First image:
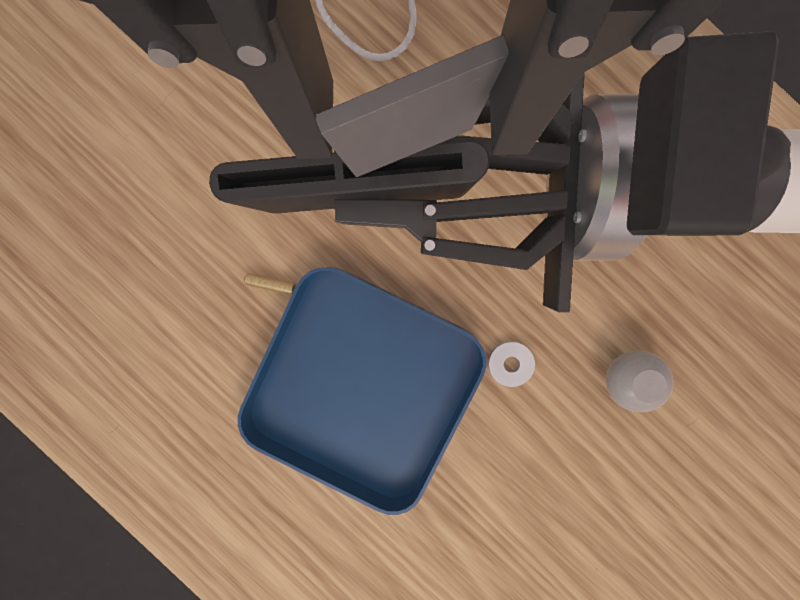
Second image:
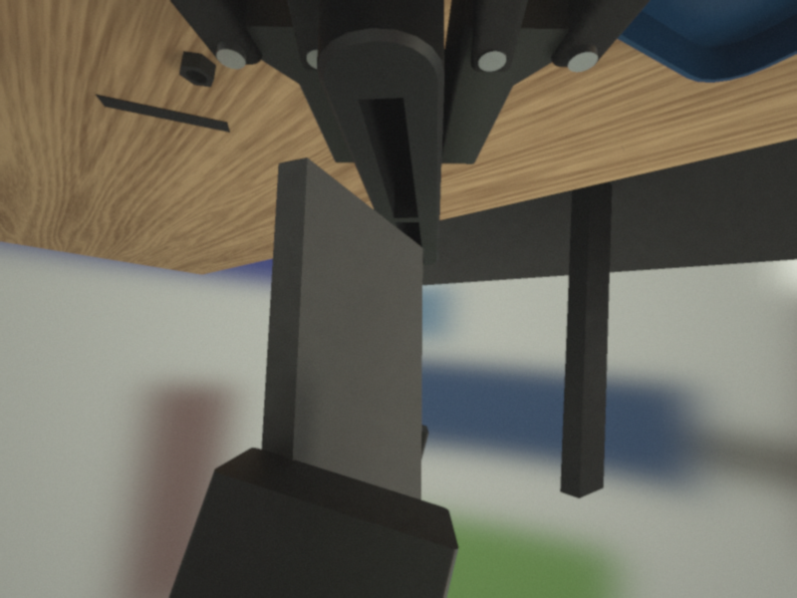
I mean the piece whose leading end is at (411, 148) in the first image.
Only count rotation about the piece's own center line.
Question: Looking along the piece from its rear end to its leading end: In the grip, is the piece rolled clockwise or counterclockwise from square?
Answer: Counterclockwise
